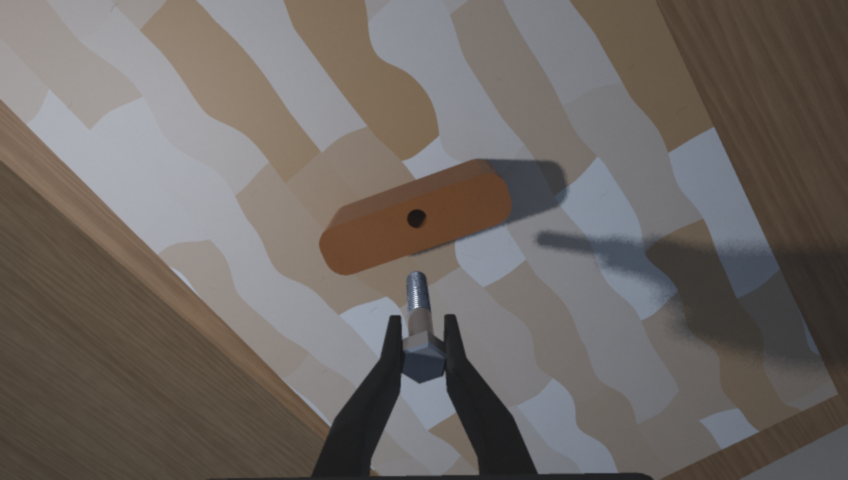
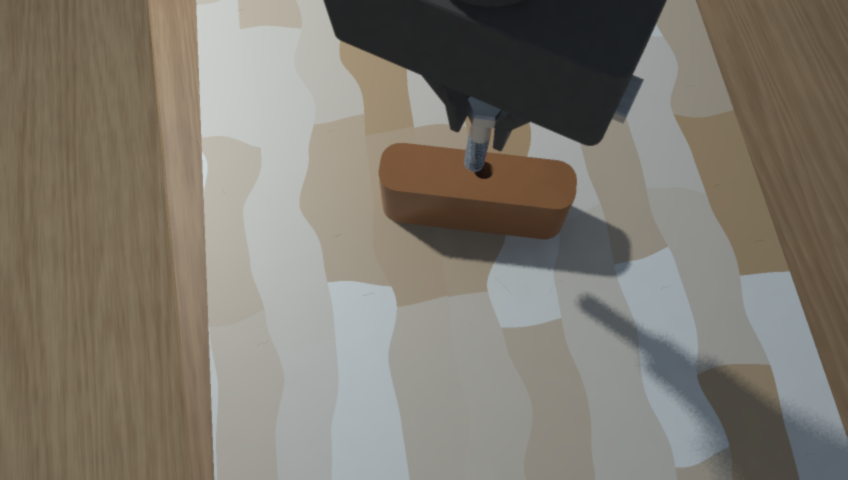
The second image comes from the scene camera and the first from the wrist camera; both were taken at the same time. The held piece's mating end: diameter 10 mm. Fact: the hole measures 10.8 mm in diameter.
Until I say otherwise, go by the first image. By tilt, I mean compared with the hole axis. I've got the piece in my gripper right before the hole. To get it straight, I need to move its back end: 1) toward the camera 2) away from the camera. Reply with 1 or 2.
1
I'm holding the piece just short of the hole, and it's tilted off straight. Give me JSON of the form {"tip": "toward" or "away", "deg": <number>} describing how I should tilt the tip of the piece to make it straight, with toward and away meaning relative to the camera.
{"tip": "away", "deg": 3}
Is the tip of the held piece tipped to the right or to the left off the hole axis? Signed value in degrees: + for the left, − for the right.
3
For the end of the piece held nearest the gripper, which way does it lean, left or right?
right
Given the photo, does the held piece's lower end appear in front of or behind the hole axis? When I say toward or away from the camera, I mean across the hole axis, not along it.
behind
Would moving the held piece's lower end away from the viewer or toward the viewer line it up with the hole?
toward
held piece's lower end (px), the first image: [416, 279]
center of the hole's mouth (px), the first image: [417, 218]
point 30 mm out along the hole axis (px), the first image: [416, 238]
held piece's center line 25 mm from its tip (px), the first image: [418, 308]
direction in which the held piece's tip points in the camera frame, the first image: [-0.06, -0.39, 0.92]
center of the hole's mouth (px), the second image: [483, 170]
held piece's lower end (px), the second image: [473, 162]
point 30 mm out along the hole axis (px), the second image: [488, 142]
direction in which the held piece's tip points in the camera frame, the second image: [-0.02, 0.31, 0.95]
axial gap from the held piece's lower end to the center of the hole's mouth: 38.5 mm
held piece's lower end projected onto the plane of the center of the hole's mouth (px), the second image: [469, 196]
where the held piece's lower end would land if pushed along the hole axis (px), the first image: [417, 249]
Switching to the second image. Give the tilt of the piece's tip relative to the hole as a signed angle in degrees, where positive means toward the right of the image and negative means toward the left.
-2°
